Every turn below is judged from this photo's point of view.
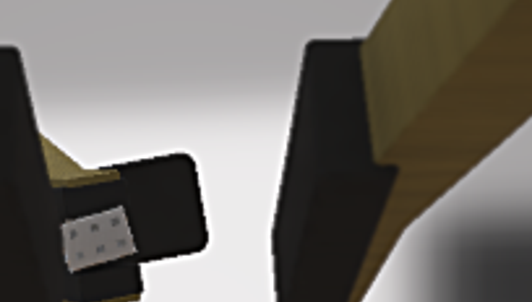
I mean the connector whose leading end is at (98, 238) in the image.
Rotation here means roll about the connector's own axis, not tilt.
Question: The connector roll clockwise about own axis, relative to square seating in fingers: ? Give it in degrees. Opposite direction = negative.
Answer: -7.0
